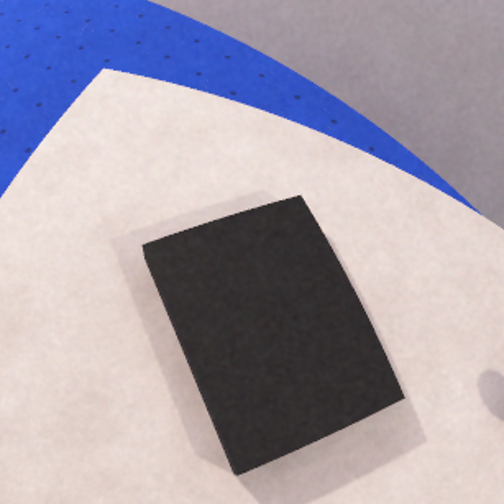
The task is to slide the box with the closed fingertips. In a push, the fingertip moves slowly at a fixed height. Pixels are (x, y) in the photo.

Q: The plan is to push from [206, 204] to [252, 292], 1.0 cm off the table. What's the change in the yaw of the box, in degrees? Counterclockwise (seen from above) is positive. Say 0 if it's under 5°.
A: 0
